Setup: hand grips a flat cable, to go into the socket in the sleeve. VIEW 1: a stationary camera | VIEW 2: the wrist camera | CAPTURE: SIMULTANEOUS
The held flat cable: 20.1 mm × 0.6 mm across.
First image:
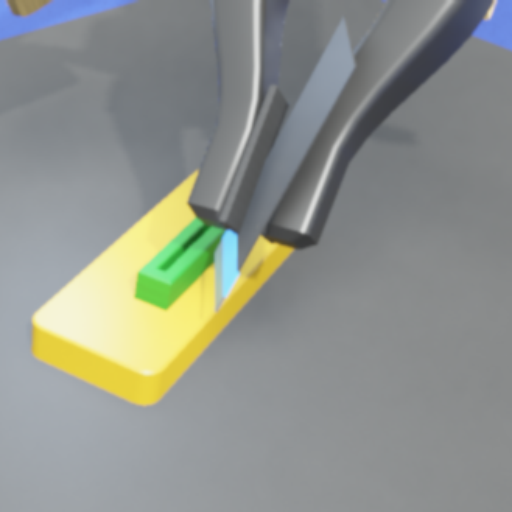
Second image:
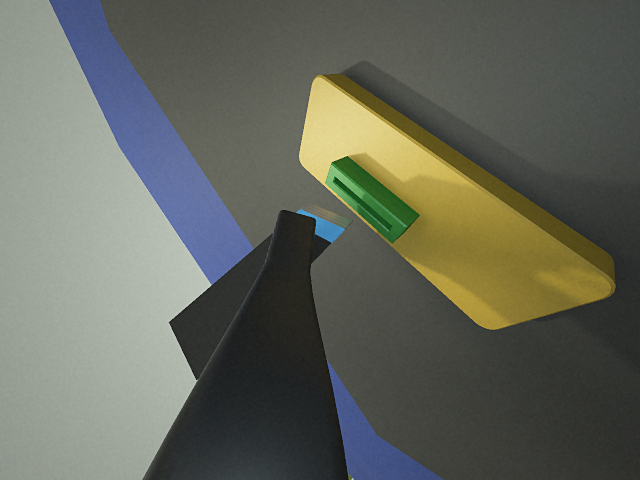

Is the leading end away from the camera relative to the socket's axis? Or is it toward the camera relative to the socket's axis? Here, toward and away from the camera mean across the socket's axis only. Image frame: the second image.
Away
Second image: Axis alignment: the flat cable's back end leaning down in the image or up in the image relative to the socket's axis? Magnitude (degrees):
Down, 11.2°
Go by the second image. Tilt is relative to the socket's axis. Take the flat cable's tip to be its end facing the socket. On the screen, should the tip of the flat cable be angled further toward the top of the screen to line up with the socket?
No
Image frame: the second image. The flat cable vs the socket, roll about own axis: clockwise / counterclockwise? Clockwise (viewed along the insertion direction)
Counterclockwise
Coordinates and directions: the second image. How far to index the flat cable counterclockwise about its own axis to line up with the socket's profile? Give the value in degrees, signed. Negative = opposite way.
-26.2
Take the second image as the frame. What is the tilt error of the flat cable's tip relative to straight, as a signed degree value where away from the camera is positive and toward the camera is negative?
-10.2°
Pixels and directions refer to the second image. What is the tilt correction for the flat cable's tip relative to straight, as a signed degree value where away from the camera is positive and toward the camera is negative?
+10.2°
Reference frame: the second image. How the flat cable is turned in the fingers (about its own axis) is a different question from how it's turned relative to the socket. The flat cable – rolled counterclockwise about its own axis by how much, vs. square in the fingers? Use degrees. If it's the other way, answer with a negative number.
+27.6
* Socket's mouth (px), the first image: (185, 246)
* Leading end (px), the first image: (216, 281)
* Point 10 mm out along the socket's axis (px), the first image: (192, 205)
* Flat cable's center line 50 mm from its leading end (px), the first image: (340, 58)
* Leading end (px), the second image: (328, 211)
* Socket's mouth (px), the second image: (360, 203)
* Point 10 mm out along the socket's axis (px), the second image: (336, 217)
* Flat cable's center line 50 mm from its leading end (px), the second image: (193, 336)
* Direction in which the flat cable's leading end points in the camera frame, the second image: [0.66, -0.65, 0.38]
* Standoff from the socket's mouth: 0.4 mm
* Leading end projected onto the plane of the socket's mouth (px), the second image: (329, 210)
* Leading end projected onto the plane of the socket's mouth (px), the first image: (215, 282)
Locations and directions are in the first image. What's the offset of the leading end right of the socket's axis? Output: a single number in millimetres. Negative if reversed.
+7.3
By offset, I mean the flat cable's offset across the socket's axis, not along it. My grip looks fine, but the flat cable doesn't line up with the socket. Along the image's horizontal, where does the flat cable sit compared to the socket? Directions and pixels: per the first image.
To the right of it.
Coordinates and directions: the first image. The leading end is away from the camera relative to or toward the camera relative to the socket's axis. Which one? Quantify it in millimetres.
Toward, 11.8 mm
